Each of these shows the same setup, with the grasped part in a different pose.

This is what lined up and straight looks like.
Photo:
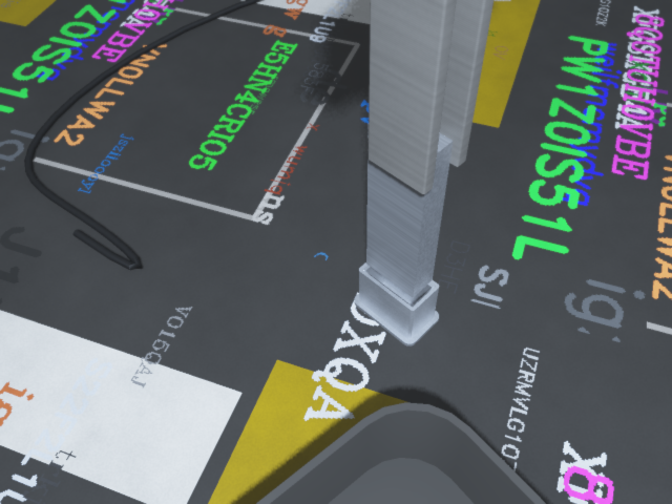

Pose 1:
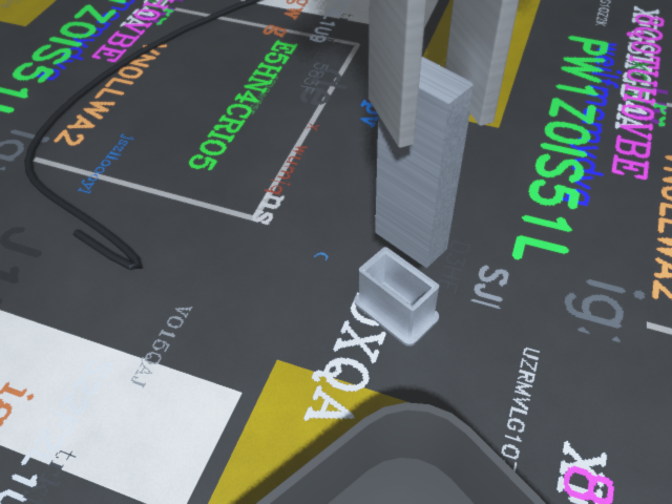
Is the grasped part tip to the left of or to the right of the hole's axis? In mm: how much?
right, 3 mm
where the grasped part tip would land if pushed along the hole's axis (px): (406, 283)
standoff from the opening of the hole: 27 mm

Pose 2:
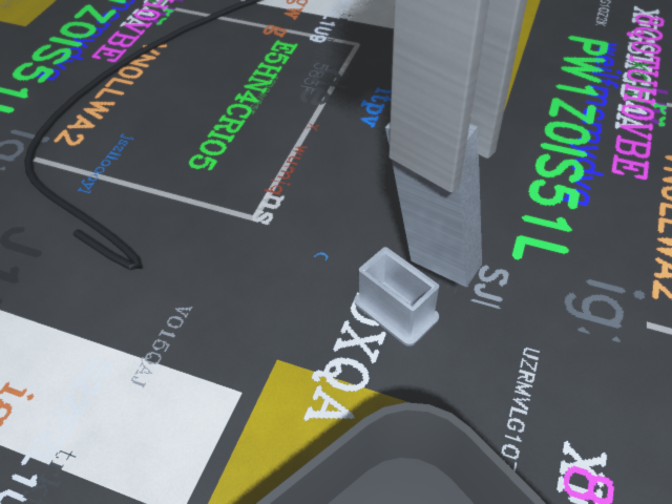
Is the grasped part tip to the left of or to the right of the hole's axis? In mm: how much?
right, 18 mm
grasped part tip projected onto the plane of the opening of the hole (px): (442, 282)
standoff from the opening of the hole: 13 mm

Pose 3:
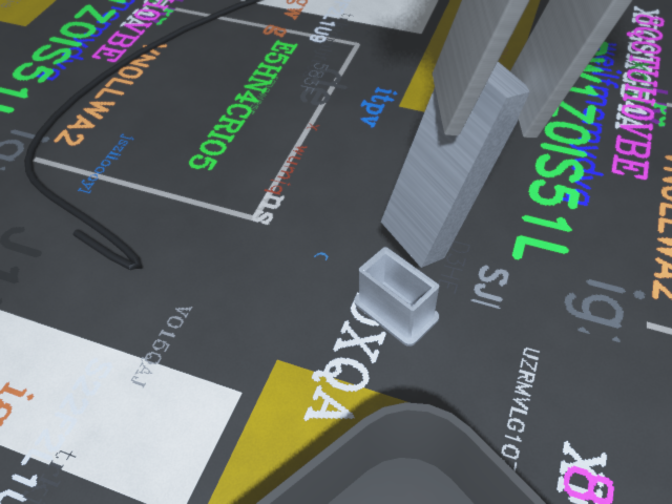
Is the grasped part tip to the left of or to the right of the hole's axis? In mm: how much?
right, 4 mm
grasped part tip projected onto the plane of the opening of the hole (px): (408, 280)
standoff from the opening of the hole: 26 mm

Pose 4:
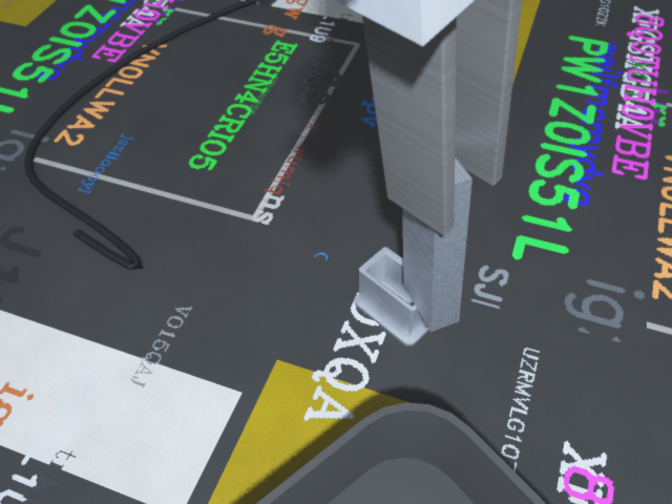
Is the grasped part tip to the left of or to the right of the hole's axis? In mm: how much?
right, 14 mm
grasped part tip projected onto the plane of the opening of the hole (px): (430, 304)
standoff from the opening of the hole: 1 mm

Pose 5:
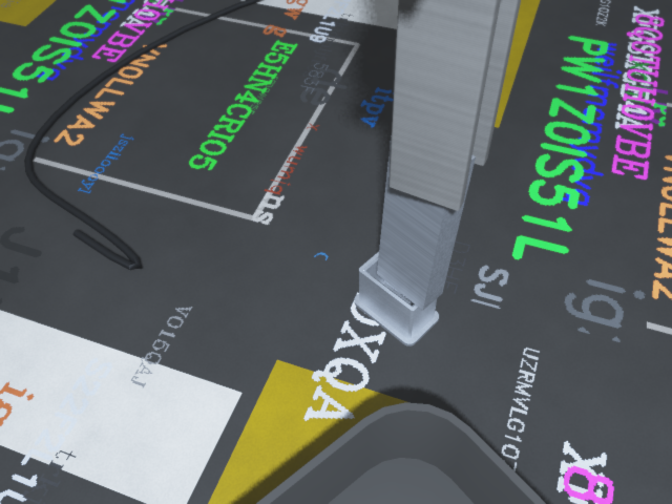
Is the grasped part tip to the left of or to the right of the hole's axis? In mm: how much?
right, 4 mm
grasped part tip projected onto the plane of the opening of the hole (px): (409, 285)
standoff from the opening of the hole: 1 mm

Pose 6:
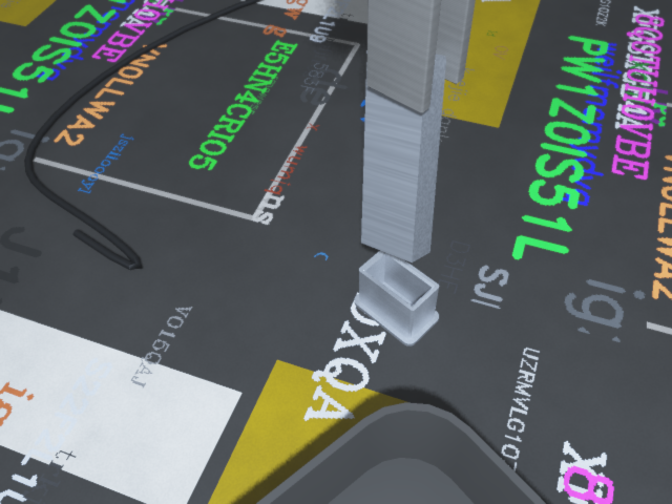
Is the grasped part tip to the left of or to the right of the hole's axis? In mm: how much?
left, 2 mm
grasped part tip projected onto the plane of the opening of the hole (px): (393, 272)
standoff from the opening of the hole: 16 mm

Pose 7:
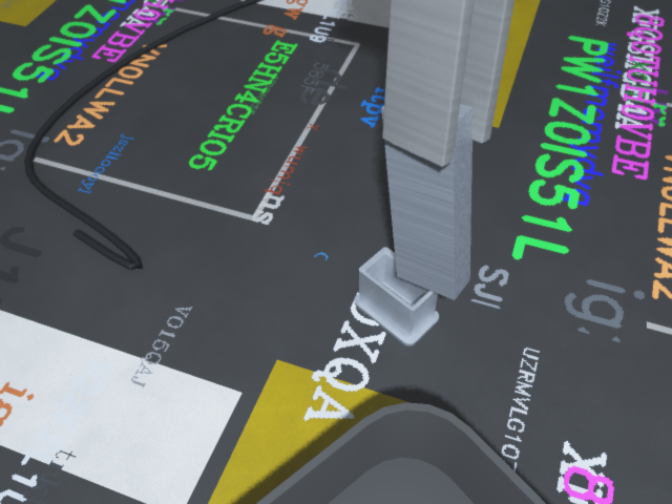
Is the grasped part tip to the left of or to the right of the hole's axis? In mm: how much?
right, 13 mm
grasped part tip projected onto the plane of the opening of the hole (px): (429, 300)
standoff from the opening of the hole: 15 mm
